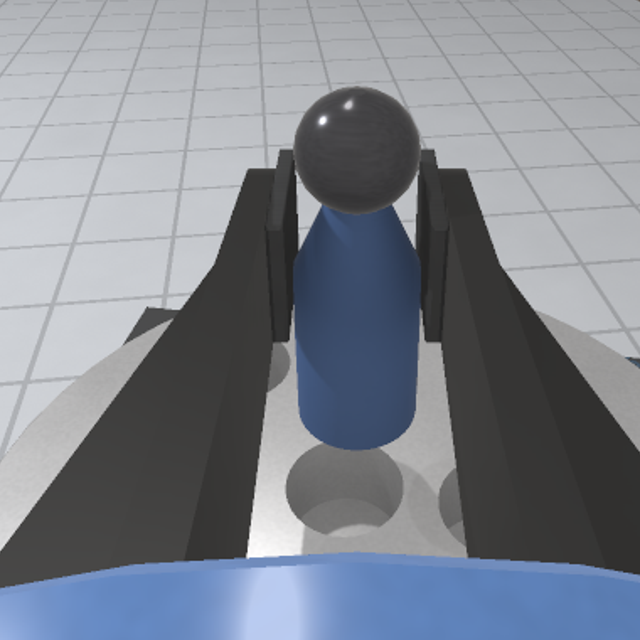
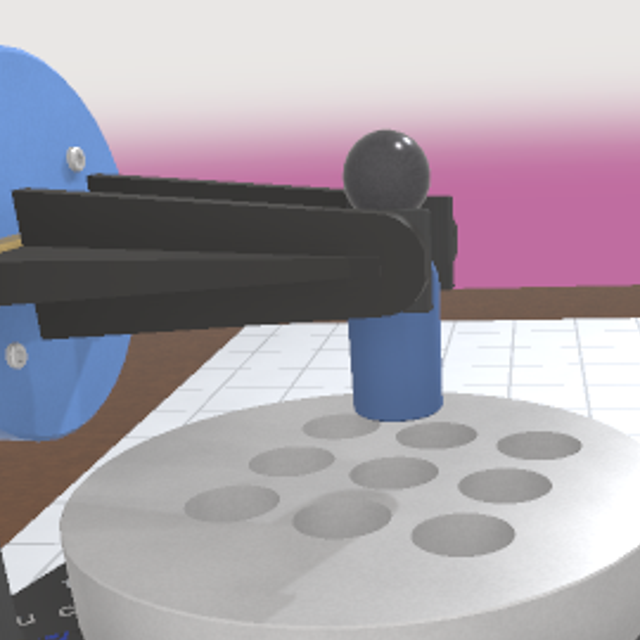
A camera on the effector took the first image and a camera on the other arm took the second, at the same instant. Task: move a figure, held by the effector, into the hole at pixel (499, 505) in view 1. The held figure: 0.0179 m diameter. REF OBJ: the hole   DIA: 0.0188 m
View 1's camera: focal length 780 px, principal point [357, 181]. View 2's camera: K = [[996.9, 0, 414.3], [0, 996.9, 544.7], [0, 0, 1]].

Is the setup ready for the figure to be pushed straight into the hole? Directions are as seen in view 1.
No. Shift the figure 22.6 mm right and 3.2 mm toward the camera. Then push it straight in.
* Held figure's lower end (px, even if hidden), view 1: [357, 406]
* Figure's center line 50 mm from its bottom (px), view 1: [357, 105]
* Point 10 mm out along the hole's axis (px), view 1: [505, 460]
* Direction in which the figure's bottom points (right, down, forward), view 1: [0.00, 0.87, 0.48]
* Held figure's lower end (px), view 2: [398, 408]
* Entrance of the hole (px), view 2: [342, 517]
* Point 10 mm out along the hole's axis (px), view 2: [338, 468]
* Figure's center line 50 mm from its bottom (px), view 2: [384, 140]
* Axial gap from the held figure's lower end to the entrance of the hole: 14.7 mm
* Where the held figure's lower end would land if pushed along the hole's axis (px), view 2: [401, 476]
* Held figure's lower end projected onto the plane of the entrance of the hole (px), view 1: [357, 473]
